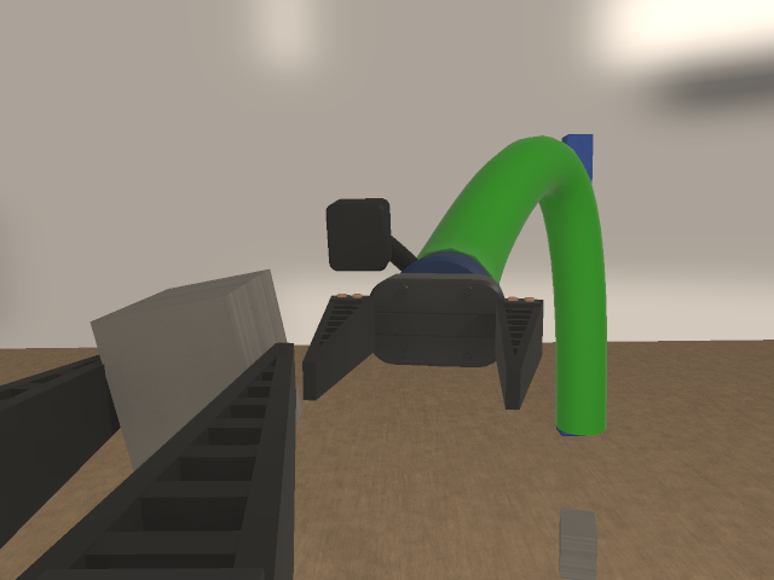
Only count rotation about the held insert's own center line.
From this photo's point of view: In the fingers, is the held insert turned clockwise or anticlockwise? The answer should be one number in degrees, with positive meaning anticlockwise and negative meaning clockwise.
10

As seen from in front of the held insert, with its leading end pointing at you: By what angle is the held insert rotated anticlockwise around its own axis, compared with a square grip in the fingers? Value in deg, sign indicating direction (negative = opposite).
-10

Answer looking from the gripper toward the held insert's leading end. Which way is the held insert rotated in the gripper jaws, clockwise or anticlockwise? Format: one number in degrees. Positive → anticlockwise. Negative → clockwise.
10

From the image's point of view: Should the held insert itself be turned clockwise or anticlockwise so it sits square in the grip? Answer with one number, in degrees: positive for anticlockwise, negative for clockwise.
-10
